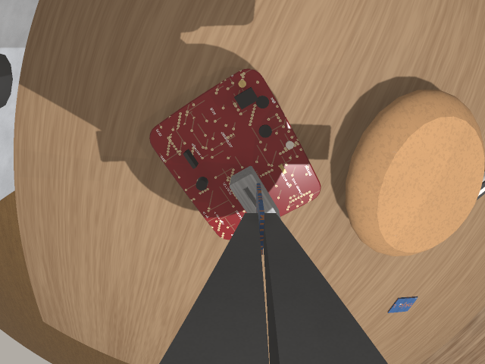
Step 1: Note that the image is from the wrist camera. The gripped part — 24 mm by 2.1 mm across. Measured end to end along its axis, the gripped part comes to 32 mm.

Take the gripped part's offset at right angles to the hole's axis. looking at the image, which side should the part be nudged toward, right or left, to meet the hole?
left
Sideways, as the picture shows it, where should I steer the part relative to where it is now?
Further left
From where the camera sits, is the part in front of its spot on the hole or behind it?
in front
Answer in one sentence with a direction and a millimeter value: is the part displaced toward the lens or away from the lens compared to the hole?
It is displaced 3 mm toward the lens.
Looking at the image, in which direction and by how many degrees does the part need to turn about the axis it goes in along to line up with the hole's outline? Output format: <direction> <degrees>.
counterclockwise 30
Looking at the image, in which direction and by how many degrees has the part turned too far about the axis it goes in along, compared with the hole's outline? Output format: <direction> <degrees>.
clockwise 30
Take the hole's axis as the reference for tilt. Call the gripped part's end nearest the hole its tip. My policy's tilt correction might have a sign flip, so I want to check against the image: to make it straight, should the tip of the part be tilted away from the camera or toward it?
The tip should be tilted away from the camera.
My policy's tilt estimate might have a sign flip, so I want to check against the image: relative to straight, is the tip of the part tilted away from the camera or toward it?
The tip is tilted toward the camera.
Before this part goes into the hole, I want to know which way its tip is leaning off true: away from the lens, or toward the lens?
Toward the lens
